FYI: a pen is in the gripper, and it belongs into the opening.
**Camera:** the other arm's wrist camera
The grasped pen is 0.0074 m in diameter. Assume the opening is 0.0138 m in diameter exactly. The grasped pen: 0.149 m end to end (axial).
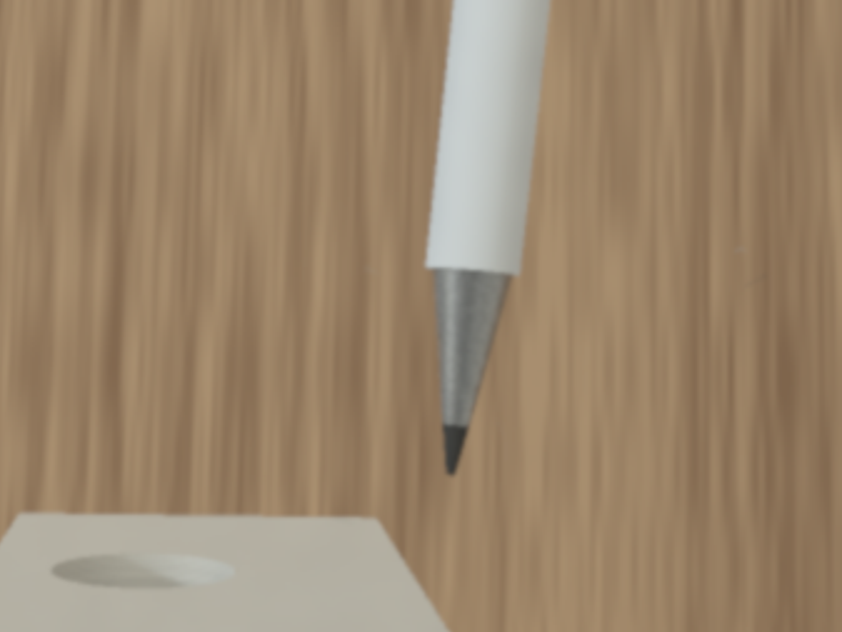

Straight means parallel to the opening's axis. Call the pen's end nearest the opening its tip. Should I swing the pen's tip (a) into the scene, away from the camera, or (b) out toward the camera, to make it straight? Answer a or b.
a
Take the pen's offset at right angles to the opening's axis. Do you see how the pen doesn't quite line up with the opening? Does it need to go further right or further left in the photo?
It needs to go further left.
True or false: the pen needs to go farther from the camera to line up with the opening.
False
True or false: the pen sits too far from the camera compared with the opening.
True
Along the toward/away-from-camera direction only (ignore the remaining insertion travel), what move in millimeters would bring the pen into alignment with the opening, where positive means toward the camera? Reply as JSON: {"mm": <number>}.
{"mm": 11.1}
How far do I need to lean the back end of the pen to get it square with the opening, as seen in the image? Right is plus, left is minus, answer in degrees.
-4°
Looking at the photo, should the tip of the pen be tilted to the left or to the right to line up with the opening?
To the right.
